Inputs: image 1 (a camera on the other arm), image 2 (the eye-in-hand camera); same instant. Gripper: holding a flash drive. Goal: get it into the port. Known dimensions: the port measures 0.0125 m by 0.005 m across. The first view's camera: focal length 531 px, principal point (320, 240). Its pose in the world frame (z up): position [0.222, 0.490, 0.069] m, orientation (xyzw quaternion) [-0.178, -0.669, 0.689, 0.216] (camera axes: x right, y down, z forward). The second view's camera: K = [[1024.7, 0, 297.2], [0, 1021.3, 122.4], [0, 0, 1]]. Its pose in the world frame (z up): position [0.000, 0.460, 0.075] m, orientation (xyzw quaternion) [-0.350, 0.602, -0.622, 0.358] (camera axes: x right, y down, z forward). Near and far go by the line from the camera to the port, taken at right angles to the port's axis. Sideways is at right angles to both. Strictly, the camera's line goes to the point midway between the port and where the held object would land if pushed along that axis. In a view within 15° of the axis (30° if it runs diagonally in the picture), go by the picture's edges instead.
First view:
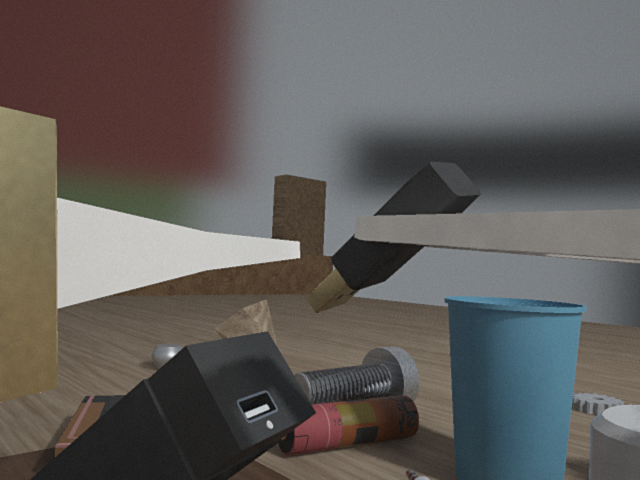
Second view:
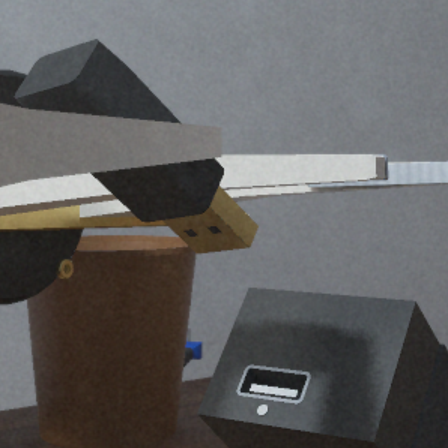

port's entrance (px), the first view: (257, 406)
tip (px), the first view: (325, 301)
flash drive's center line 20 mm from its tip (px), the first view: (381, 248)
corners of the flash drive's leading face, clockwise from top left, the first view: (305, 297), (334, 289), (344, 304), (315, 314)
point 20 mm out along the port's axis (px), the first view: (315, 361)
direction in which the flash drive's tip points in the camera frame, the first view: [-0.60, 0.62, 0.50]
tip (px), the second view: (228, 240)
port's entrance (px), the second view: (273, 383)
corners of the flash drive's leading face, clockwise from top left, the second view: (206, 233), (260, 226), (250, 248), (197, 255)
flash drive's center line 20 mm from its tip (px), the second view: (152, 165)
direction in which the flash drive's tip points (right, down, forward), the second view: [0.55, 0.65, 0.53]
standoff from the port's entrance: 0.0300 m
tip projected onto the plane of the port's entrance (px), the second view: (297, 335)
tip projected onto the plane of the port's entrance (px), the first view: (240, 369)
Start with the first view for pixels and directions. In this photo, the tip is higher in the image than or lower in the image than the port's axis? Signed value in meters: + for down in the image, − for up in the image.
-0.0096
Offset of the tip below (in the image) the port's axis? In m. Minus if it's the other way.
-0.0096
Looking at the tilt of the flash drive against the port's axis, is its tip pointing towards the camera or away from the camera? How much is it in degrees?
12 degrees away
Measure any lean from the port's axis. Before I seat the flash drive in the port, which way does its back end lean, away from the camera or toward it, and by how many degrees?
Toward the camera, by 12 degrees.
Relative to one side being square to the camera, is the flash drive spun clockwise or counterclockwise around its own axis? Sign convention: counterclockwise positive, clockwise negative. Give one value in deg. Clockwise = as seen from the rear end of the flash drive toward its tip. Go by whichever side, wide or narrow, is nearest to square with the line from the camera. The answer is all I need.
-15
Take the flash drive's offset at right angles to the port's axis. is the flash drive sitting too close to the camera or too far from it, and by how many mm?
too far from the camera, 3.2 mm
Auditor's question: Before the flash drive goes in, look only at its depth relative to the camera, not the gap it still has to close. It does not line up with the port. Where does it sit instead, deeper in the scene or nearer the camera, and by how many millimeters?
Deeper in the scene, 3.2 mm
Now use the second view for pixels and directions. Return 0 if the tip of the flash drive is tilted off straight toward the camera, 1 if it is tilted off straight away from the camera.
0
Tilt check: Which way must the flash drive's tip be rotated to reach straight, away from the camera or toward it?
The tip must be rotated 10° away from the camera.
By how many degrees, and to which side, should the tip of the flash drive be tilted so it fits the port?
7° to the left
